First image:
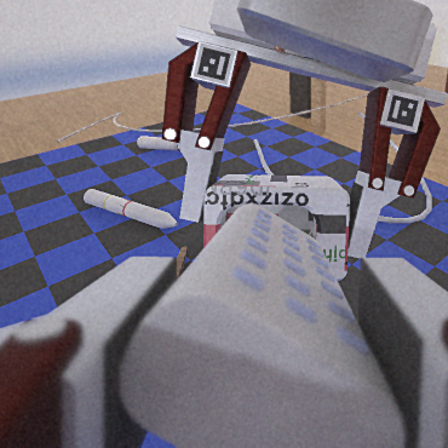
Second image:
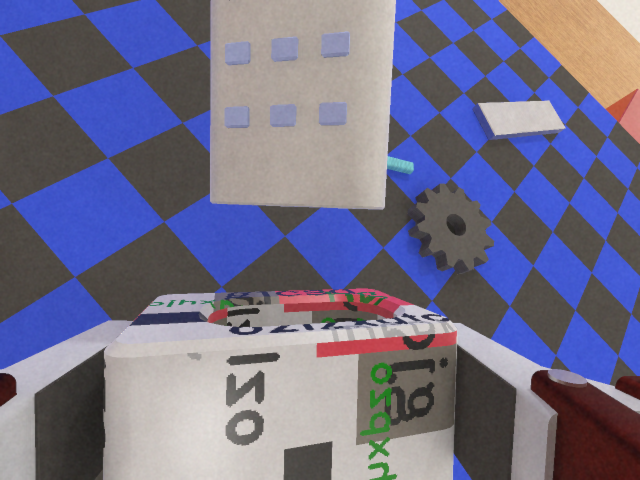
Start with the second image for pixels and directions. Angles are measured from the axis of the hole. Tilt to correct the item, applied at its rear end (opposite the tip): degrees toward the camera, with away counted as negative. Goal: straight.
-4°
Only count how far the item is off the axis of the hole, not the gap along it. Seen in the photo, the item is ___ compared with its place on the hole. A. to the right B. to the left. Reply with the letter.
B
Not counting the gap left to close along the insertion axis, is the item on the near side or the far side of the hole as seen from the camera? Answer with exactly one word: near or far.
near
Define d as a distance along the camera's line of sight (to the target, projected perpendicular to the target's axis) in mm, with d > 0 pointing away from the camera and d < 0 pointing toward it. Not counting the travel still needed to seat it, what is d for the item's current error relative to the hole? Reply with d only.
-2.3
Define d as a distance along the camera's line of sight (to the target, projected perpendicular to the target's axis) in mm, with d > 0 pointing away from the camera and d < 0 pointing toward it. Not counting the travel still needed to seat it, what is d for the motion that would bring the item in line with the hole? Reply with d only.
2.3
